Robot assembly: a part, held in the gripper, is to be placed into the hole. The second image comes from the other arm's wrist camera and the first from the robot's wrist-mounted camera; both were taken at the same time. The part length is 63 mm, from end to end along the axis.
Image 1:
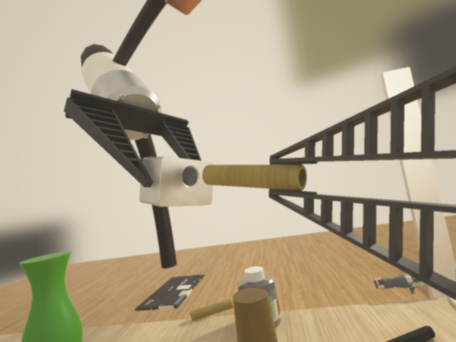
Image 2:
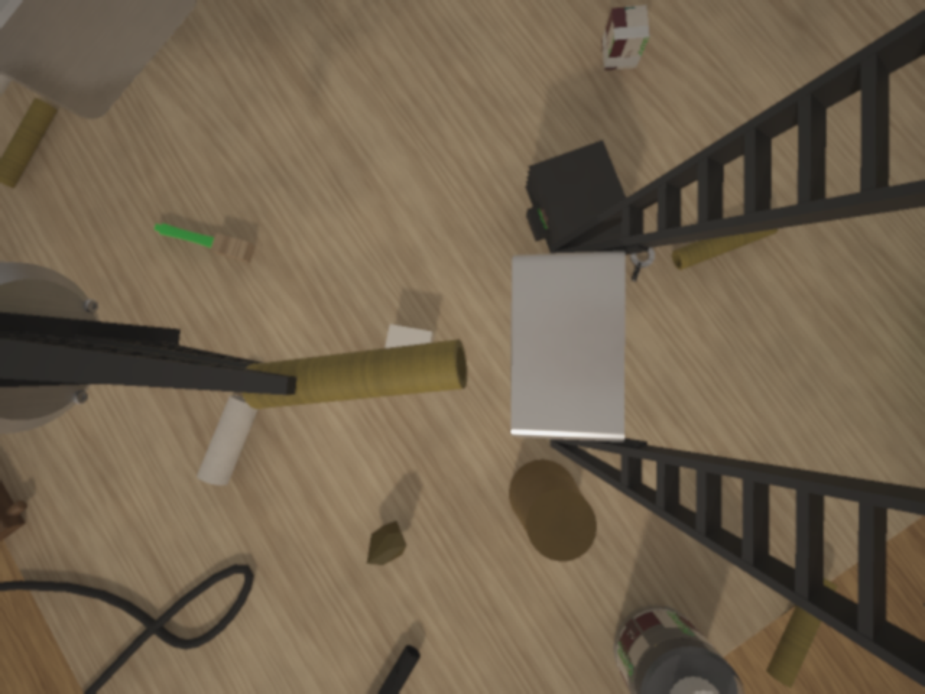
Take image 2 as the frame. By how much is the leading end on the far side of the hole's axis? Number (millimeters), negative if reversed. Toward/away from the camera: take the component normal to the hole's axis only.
-1.5
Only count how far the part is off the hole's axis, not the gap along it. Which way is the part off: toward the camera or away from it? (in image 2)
Toward the camera, 1.5 mm.
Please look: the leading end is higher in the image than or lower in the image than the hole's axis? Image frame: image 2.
Lower
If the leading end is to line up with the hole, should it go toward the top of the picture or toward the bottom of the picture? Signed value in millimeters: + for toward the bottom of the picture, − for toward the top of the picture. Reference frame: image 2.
-3.9
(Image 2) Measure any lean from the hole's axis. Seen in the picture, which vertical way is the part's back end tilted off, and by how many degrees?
Down, 7°
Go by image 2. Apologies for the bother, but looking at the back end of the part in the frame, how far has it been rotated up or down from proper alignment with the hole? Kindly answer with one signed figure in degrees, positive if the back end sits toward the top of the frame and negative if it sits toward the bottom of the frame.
-7°
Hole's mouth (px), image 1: (190,176)
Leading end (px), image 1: (209,174)
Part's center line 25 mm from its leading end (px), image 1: (240,175)
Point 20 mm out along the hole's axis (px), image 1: (210,177)
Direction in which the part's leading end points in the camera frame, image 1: [-0.79, -0.01, 0.61]
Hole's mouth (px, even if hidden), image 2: (517,349)
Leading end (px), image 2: (461,363)
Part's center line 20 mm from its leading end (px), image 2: (390,371)
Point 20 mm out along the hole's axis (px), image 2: (443,349)
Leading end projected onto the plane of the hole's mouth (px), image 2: (516,364)
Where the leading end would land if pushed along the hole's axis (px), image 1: (195,174)
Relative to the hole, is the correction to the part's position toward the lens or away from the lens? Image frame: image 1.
Toward the lens
